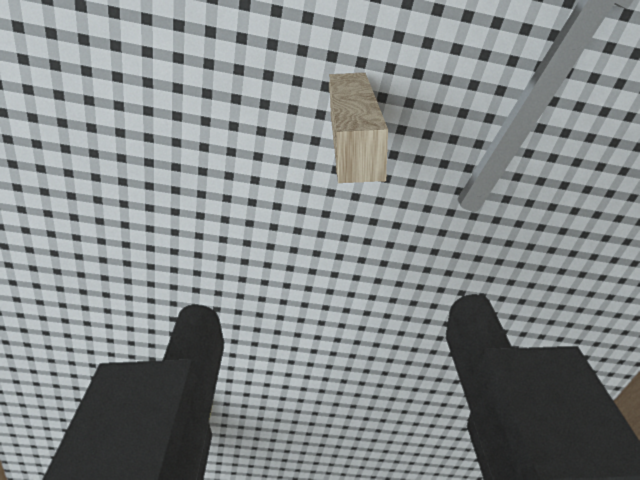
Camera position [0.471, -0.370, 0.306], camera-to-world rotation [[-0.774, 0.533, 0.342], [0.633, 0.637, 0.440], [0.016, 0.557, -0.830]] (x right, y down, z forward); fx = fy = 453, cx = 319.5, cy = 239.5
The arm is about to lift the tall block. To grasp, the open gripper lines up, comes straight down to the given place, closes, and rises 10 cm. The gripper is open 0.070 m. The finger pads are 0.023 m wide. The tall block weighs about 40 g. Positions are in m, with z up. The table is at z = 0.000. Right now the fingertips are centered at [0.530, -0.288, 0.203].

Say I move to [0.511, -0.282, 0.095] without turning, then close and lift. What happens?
It slips out of the fingers as they lift.

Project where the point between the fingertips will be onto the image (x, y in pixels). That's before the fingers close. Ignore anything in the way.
[362, 159]

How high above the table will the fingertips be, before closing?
0.095 m

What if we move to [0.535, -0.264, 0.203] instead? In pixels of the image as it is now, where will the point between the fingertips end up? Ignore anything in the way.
[365, 368]

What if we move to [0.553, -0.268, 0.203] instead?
[316, 384]

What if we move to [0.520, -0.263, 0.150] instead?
[382, 255]

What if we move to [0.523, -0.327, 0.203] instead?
[263, 230]

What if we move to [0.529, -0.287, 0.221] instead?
[340, 369]

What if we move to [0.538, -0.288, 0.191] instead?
[312, 309]

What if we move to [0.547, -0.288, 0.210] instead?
[291, 364]

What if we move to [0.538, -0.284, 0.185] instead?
[320, 304]
